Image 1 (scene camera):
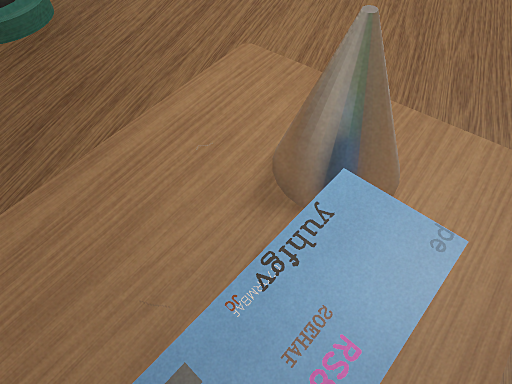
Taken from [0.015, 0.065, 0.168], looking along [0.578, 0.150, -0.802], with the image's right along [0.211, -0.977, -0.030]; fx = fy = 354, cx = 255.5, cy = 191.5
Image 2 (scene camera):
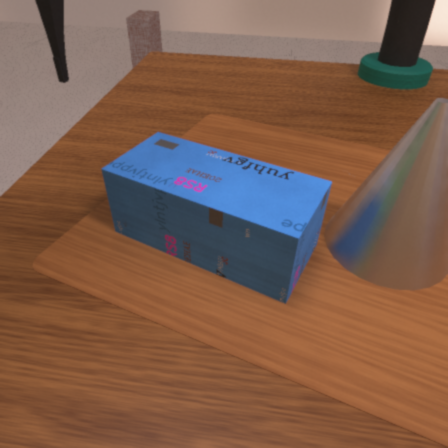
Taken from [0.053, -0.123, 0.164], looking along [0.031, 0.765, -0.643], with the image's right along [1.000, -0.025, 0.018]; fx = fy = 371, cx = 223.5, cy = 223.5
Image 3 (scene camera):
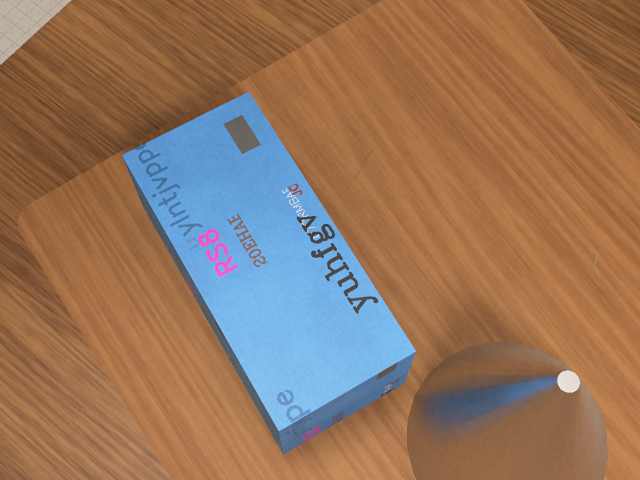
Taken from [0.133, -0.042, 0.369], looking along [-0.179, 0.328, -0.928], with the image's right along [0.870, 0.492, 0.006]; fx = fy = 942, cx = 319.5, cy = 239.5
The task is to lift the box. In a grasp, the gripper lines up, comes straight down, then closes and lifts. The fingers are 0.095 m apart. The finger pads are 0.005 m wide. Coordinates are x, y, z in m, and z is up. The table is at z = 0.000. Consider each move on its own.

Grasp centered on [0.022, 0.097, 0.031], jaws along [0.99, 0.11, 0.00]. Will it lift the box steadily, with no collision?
No.

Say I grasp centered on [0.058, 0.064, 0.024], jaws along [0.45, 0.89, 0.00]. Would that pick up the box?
Yes

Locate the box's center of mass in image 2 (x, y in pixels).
[215, 208]

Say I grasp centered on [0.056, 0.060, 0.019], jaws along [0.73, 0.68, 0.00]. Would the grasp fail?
No

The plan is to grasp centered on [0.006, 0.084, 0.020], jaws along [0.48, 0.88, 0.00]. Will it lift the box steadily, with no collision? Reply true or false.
true

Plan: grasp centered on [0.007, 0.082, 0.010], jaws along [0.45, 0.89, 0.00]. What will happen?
It's held firmly, and lifts cleanly.

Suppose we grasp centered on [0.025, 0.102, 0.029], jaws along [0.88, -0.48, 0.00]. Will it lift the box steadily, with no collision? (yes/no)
no

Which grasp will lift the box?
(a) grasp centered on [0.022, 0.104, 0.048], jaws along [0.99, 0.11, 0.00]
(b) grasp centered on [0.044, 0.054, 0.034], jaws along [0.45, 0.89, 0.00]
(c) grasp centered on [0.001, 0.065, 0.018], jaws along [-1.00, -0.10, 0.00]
(b)

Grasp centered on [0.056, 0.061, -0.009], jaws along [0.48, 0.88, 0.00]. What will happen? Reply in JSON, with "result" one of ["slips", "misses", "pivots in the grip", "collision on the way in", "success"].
{"result": "collision on the way in"}

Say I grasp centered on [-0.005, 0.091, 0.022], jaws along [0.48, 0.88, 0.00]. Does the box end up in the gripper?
No.
